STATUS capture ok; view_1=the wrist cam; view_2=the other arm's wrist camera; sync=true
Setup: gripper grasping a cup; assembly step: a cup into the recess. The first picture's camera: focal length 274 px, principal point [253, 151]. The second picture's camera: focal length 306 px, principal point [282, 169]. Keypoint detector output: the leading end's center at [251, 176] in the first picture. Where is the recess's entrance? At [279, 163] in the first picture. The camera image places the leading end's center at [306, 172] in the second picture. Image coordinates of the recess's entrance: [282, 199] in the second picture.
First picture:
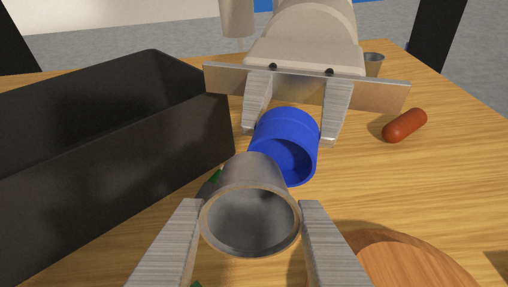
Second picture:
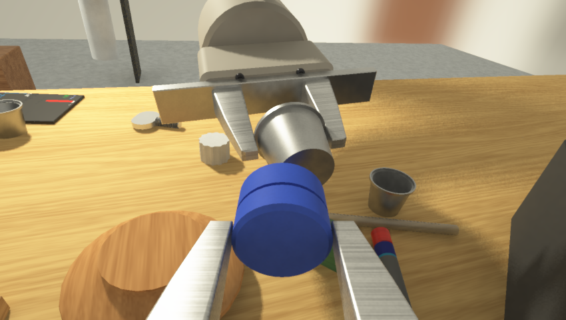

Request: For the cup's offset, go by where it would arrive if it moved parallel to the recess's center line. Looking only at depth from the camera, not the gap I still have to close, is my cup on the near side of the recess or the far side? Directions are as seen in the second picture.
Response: It's on the near side.
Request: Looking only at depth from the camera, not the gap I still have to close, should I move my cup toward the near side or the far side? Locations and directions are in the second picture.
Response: Toward the far side.
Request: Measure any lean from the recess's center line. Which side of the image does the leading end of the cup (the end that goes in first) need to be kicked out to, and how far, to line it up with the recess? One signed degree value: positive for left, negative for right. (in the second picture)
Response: 13°
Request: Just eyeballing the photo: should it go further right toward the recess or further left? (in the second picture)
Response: It should go further left.
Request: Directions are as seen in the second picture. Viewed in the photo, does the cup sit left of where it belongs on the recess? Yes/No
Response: No
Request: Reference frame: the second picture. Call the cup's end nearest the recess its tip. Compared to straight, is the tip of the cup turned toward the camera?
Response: No
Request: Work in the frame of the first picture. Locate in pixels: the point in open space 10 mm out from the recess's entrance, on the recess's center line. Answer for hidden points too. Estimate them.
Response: [275, 179]
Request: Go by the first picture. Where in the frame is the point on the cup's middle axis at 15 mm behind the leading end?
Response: [250, 201]
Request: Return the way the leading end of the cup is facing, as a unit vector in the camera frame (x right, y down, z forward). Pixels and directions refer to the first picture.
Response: [0.00, -0.53, 0.85]
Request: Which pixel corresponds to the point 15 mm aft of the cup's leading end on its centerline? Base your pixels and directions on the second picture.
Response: [296, 149]
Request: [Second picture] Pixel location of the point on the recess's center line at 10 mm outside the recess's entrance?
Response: [282, 183]
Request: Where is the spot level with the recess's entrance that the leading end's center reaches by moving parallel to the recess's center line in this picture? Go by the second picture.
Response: [308, 192]
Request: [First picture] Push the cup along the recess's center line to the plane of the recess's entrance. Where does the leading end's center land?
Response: [258, 154]
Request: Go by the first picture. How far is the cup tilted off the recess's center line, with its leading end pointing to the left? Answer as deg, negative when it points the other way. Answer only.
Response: 12
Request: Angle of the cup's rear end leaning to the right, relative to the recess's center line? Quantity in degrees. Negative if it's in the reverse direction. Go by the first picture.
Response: 12
